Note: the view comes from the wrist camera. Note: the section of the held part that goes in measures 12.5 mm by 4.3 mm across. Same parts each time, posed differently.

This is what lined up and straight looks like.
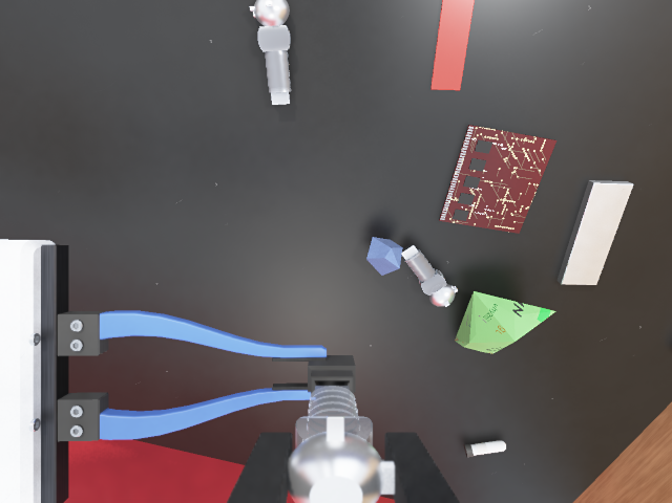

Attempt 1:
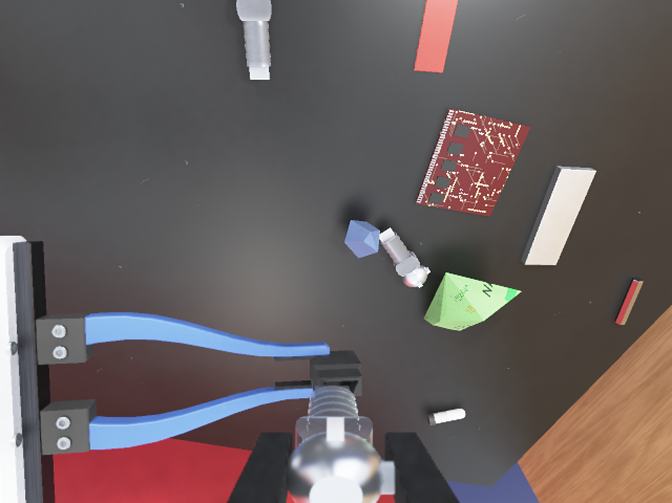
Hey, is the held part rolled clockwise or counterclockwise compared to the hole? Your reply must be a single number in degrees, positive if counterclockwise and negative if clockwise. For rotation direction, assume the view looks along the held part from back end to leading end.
0
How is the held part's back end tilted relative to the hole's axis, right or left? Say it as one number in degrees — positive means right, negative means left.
-5
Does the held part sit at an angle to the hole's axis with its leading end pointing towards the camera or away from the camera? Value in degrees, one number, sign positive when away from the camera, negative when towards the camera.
6
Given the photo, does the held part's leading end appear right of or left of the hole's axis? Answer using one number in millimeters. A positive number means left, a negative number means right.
4
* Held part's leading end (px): [332, 391]
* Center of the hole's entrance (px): [341, 387]

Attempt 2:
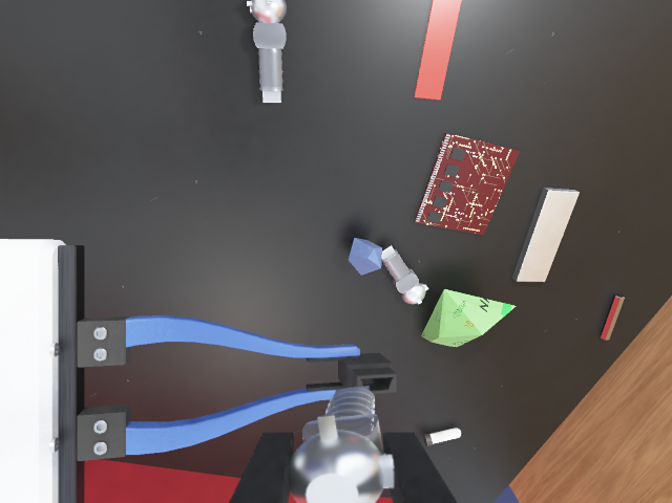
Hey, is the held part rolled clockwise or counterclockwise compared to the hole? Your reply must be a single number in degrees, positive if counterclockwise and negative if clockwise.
10
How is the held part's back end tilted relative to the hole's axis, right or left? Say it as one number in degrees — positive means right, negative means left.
-18
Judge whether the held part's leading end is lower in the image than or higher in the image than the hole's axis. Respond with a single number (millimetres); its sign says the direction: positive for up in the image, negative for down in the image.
0
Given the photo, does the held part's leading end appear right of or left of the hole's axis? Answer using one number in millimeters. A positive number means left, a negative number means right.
11
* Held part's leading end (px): [353, 393]
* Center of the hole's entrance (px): [376, 384]

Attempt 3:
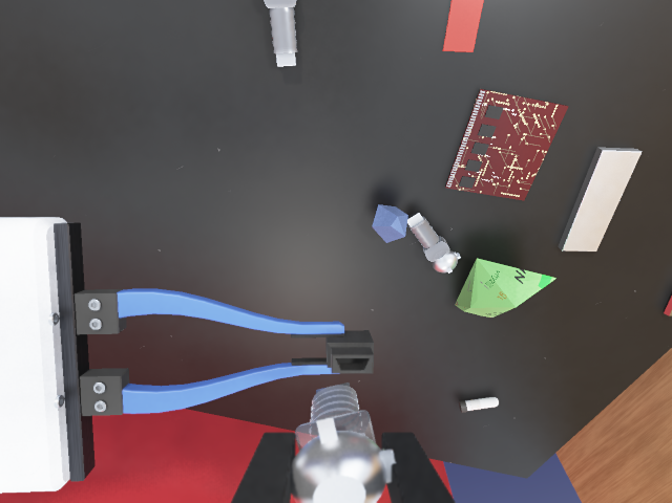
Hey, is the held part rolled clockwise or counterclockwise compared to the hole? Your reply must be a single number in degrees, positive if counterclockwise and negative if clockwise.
13
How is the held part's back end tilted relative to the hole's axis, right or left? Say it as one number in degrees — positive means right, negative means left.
0
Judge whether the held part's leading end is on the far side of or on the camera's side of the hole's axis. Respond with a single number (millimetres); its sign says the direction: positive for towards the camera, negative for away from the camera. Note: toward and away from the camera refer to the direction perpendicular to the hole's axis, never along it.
-6
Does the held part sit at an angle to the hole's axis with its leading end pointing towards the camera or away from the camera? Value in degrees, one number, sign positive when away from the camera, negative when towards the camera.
6
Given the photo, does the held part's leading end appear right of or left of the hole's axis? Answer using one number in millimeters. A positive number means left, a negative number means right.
9
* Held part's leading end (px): [333, 391]
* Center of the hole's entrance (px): [352, 364]

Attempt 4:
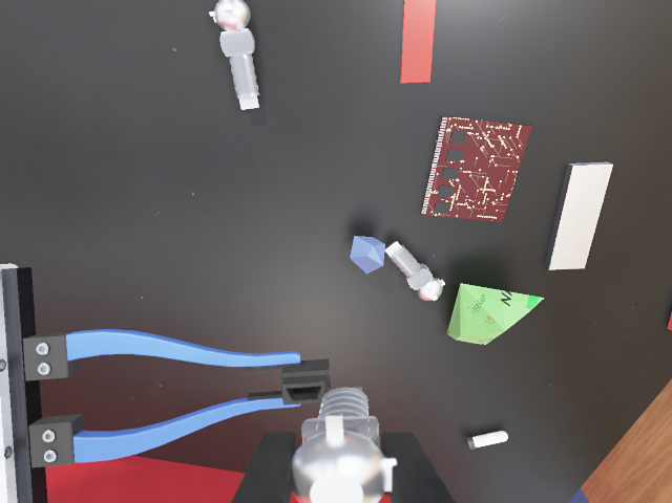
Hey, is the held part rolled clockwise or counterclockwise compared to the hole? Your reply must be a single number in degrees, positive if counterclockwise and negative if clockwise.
0
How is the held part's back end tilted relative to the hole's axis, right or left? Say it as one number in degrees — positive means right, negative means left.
-4
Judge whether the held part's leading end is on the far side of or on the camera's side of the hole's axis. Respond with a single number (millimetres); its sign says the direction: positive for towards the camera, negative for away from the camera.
1
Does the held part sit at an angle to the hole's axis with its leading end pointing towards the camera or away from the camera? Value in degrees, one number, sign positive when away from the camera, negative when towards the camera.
1
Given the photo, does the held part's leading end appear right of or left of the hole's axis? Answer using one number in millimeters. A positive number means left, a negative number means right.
-15
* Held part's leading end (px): [345, 393]
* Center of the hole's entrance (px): [304, 393]

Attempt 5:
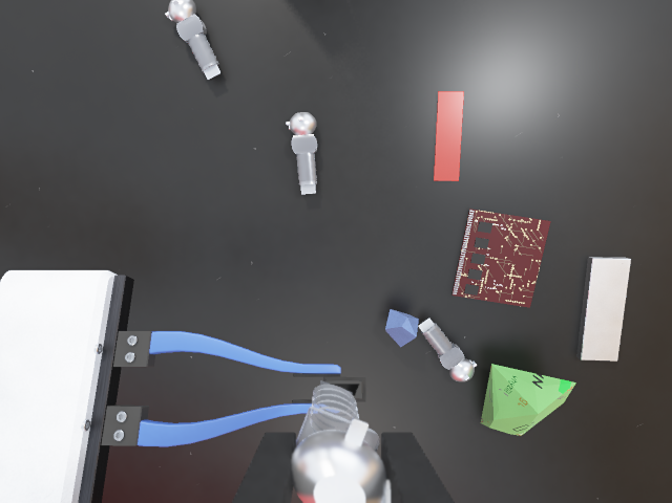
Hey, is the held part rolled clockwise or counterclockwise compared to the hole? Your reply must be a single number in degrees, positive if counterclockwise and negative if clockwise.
-21
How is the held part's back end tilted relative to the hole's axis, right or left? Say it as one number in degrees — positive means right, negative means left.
4
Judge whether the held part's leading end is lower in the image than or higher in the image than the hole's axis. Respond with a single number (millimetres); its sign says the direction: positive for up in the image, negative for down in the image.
0
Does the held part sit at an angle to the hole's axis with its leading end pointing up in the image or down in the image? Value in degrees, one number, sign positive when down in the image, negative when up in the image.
-17
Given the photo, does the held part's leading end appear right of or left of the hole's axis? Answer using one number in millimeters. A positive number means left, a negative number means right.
3
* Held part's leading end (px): [334, 391]
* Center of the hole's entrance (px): [343, 389]

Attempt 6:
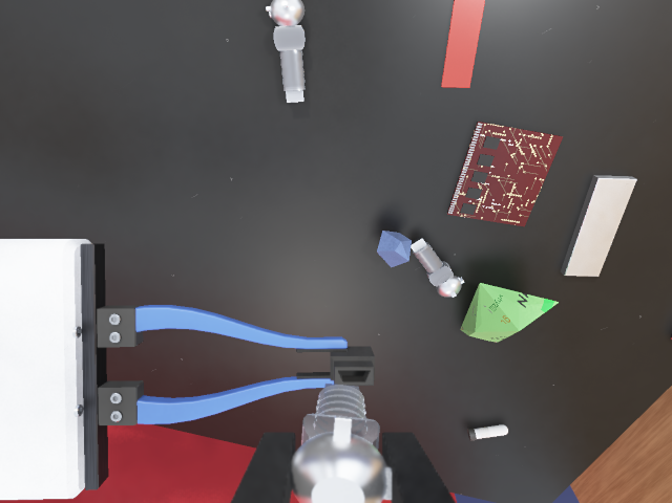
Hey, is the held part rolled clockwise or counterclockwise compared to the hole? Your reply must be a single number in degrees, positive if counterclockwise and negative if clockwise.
-4
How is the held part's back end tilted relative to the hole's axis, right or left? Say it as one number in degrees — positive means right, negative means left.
-2
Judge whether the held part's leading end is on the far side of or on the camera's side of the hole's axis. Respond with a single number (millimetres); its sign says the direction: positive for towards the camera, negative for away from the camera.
2
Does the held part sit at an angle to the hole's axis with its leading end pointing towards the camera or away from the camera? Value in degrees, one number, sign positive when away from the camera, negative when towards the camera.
2
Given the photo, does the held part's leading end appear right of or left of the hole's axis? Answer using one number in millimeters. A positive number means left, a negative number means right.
6
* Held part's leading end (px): [341, 390]
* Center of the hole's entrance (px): [354, 376]

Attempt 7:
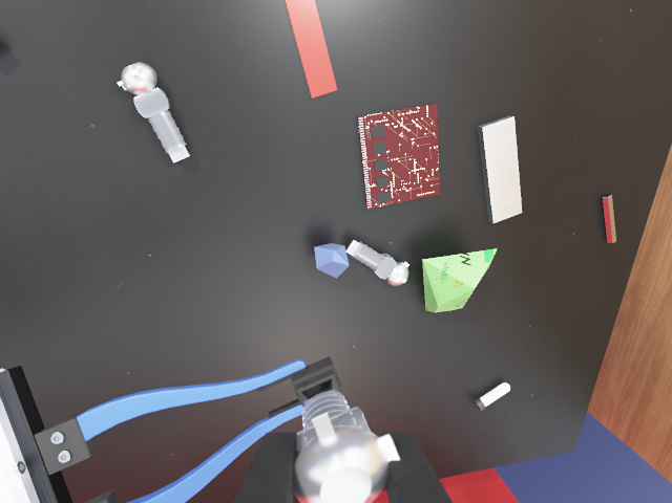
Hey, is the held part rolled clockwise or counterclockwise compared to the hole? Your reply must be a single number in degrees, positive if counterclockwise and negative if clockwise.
0
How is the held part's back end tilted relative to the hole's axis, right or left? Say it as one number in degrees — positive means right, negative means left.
0
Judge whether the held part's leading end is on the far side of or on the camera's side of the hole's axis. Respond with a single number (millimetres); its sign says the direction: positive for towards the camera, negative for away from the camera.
0
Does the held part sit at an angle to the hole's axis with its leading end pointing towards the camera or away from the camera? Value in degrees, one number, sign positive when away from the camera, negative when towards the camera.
0
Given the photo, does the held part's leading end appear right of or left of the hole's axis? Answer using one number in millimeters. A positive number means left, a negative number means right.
0
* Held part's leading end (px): [321, 399]
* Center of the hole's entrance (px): [318, 391]
